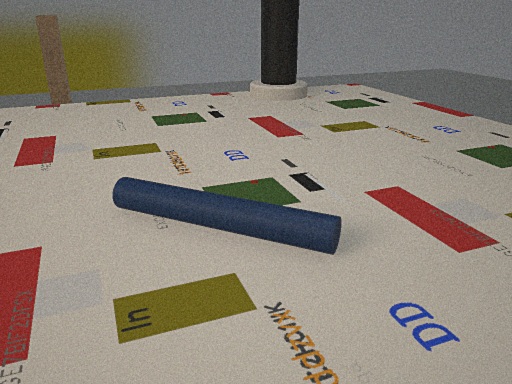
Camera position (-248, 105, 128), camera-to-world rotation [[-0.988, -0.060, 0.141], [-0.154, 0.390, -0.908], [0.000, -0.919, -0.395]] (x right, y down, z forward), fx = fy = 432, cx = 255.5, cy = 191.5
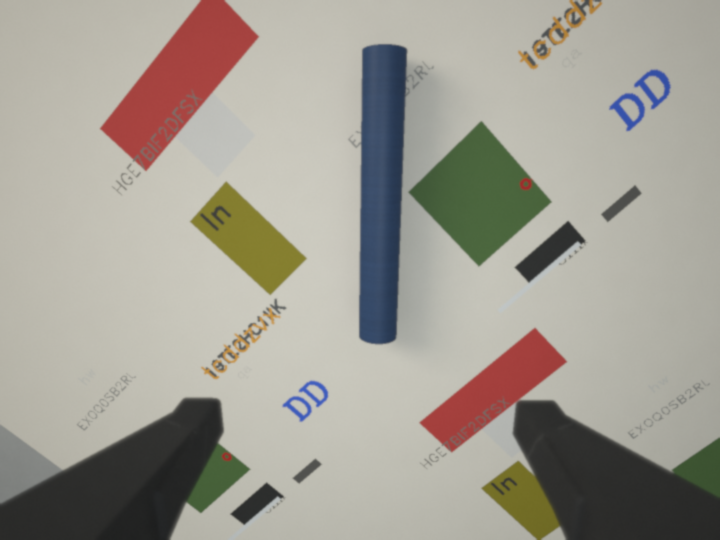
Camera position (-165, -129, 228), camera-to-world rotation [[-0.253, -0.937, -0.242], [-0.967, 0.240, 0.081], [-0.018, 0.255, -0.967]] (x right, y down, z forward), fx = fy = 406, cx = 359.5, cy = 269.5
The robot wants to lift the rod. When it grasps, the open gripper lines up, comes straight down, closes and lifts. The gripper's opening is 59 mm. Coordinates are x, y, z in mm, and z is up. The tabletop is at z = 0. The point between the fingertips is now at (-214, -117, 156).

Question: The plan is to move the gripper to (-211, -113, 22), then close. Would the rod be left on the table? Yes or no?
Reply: Yes

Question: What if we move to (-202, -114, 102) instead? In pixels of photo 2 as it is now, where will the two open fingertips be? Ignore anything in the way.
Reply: (259, 287) and (441, 287)

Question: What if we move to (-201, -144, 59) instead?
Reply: (353, 238) and (493, 238)
